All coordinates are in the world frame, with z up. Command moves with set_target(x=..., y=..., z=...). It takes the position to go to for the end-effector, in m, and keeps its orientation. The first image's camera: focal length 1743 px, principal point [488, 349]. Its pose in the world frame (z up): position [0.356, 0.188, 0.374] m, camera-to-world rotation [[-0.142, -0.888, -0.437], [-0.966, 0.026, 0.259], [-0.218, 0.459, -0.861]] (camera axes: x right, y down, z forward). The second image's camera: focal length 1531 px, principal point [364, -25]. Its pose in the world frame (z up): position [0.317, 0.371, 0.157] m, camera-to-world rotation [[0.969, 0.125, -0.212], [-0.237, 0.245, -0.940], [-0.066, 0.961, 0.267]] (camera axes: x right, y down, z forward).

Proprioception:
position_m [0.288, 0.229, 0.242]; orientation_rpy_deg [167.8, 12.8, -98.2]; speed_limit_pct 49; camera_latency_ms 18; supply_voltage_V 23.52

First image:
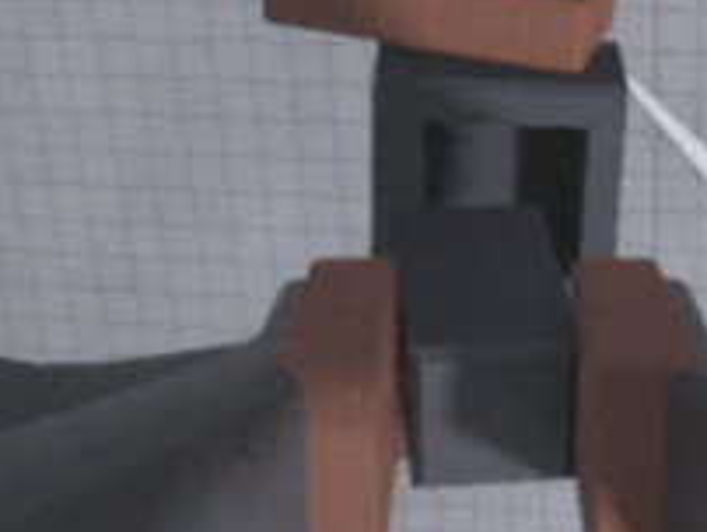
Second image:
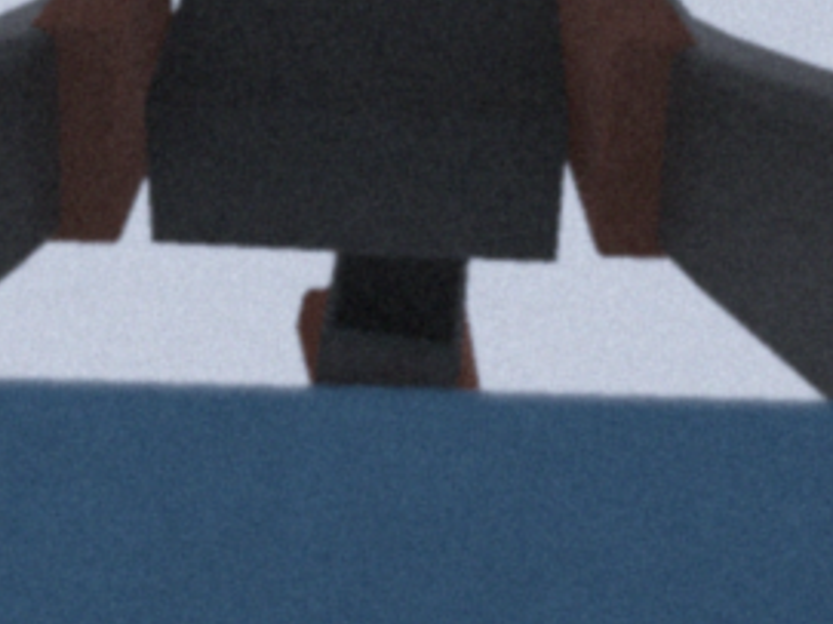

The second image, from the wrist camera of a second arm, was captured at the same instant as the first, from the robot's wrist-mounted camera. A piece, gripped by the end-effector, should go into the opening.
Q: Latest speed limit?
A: 49%
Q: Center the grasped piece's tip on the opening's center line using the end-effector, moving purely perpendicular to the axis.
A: set_target(x=0.290, y=0.225, z=0.241)
